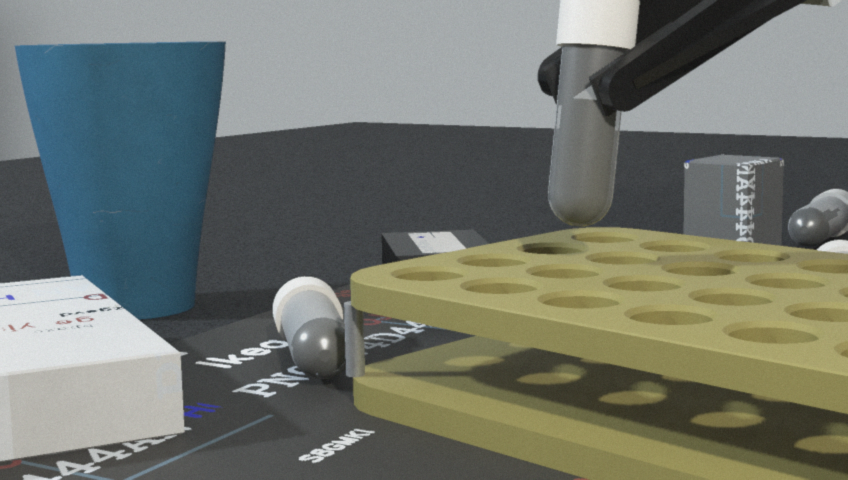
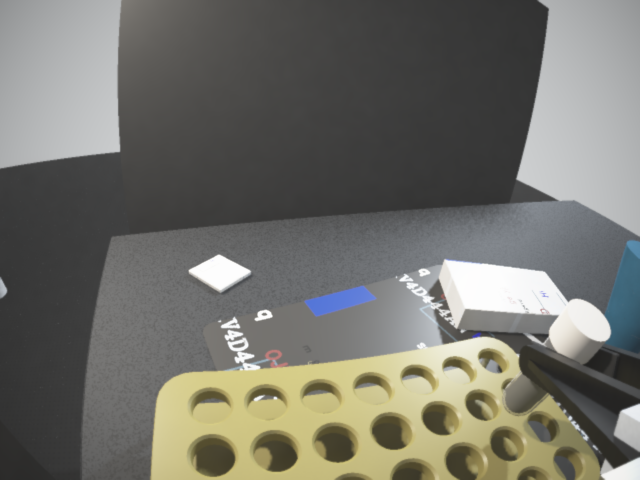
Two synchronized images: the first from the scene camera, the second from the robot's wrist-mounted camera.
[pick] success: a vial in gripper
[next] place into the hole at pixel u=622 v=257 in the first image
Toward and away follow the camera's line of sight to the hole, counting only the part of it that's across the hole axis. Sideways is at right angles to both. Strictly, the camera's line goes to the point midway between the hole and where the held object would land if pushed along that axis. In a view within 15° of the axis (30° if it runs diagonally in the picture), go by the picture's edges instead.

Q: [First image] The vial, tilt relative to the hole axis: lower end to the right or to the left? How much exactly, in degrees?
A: 6° left

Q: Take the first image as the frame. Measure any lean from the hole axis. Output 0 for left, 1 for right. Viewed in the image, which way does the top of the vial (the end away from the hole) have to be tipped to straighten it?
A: 0

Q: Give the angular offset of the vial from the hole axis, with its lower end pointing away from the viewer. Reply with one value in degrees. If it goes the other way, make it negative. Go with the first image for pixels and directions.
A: -6

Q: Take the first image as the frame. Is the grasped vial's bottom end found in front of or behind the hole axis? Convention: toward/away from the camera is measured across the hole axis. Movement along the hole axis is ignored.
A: in front

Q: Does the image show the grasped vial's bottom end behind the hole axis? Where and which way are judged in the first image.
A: no
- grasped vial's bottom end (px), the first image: (577, 225)
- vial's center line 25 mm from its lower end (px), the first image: (586, 132)
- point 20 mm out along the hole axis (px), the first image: (623, 185)
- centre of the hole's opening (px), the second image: (508, 443)
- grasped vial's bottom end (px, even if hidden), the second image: (511, 406)
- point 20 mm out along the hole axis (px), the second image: (530, 419)
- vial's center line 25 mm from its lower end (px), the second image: (540, 377)
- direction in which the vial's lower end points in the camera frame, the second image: [-0.13, 0.80, 0.58]
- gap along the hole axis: 10 mm
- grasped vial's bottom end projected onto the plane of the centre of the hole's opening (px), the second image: (501, 418)
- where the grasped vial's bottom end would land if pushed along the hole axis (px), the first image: (577, 262)
